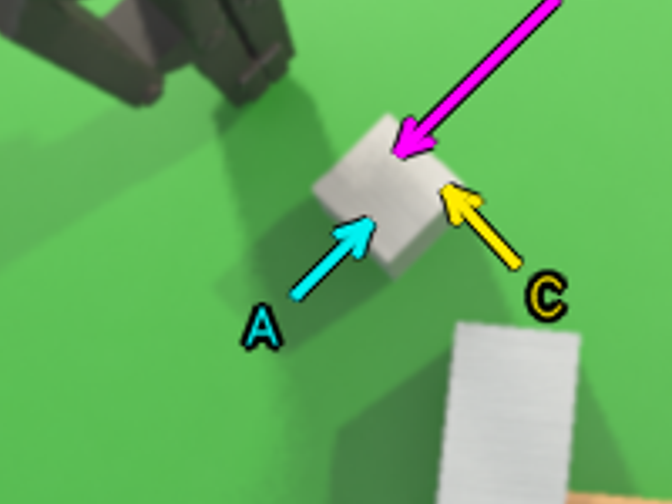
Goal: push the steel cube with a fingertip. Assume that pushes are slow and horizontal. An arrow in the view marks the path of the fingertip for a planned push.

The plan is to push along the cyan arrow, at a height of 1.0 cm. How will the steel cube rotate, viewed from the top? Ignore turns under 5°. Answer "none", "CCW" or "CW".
none
